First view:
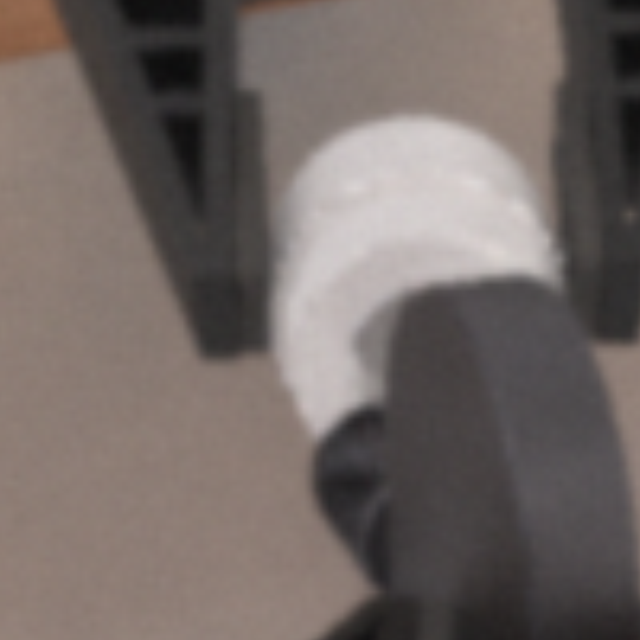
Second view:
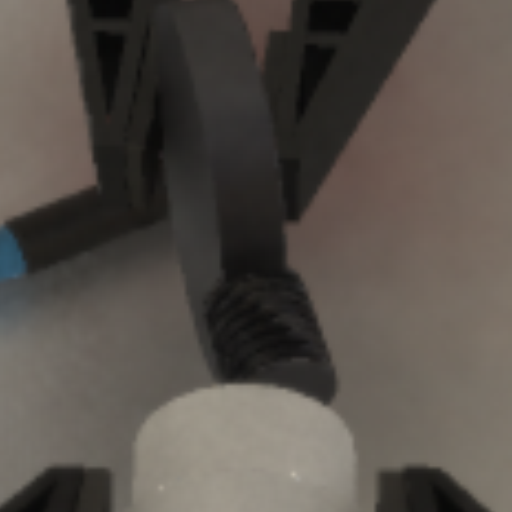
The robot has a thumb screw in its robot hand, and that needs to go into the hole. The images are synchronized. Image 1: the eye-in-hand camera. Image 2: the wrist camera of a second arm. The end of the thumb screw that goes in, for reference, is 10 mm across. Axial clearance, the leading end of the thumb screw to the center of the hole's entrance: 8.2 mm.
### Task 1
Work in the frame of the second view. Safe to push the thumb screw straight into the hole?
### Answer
Not yet. Swing the thumb screw's rear end 14° right, pivoting on its tip. Shift the thumb screw 3.6 mm left and 3.8 mm closer to the camera. Then slide it straight in.
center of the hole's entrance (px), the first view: [427, 365]
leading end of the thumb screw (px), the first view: [380, 467]
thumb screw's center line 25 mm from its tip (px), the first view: [501, 625]
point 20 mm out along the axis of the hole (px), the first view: [444, 478]
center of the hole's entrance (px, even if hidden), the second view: [244, 448]
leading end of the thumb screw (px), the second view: [286, 398]
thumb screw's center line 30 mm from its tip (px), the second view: [210, 163]
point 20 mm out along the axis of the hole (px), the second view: [245, 269]
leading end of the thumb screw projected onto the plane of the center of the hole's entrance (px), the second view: [286, 474]
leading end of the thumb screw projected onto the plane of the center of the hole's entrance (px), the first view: [376, 421]
